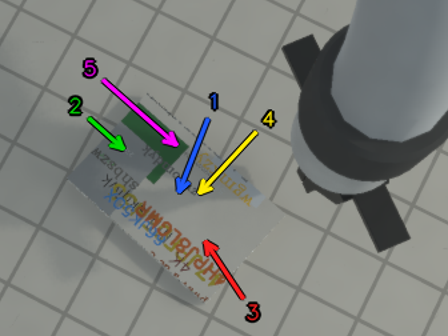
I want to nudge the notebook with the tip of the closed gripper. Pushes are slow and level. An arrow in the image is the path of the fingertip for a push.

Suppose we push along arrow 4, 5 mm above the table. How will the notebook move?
It slides, and turns clockwise by about 15° (seen from above).
